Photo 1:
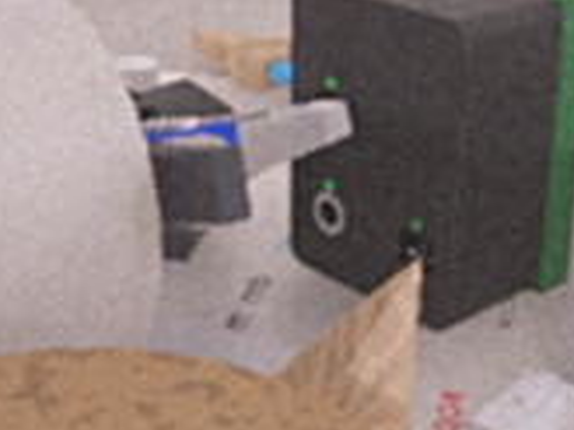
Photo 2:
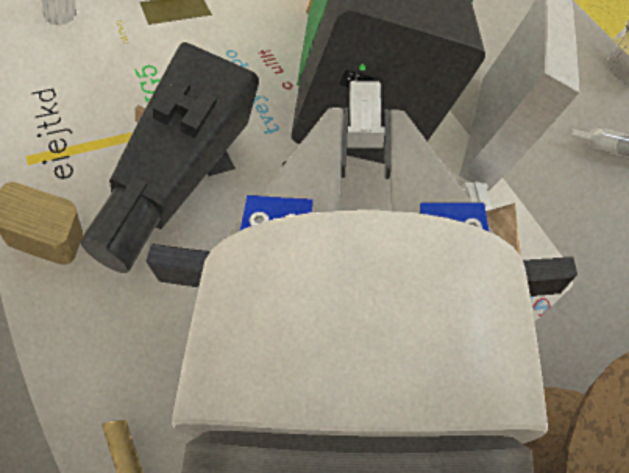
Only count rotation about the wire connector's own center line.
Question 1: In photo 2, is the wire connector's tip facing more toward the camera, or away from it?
away
